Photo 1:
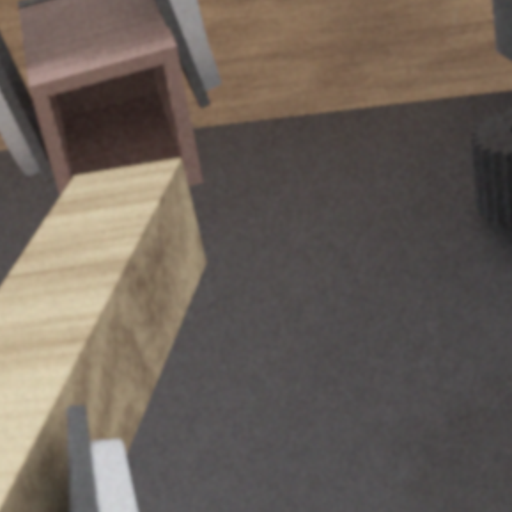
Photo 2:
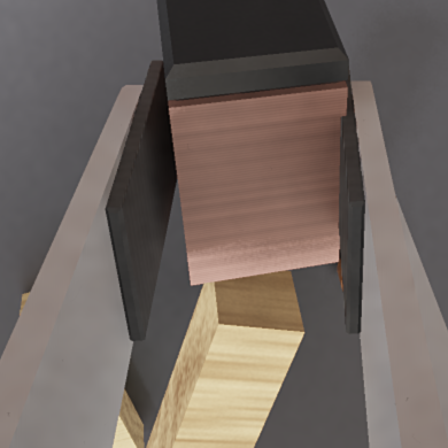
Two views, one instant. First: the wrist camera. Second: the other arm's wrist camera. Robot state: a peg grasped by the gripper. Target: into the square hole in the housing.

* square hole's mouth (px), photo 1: [118, 136]
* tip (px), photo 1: [140, 219]
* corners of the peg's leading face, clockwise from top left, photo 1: [74, 176], [181, 158], [206, 262], [103, 276]
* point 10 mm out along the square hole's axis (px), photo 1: [125, 161]
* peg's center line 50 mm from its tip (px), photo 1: [50, 389]
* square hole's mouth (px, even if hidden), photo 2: [255, 219]
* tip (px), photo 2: [256, 296]
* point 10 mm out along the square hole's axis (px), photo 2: [256, 256]
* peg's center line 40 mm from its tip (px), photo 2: [205, 425]
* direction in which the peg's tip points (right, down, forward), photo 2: [0.34, -0.84, -0.43]
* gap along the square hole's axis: 25.4 mm
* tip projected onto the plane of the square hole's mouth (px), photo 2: [253, 208]
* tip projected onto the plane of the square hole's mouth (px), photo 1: [122, 150]

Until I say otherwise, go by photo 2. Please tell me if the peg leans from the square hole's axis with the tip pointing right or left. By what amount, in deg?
right, 19°

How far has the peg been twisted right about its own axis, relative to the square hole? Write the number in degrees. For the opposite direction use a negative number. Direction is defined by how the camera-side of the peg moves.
-3

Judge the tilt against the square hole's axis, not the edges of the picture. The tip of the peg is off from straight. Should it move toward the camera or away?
toward

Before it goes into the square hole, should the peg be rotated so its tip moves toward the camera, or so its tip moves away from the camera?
It should be rotated so its tip moves toward the camera.

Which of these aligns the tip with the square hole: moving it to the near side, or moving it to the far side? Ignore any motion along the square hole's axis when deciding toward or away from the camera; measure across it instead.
near side

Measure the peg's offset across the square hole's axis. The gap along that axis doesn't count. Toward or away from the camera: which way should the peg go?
Toward the camera
